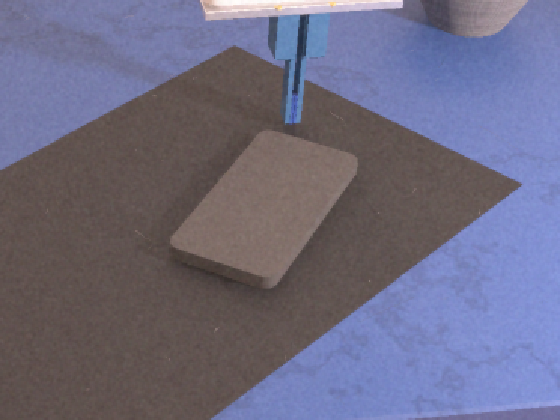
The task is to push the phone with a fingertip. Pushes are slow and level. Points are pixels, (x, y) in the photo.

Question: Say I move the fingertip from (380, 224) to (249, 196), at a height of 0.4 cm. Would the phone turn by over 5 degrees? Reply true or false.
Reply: true
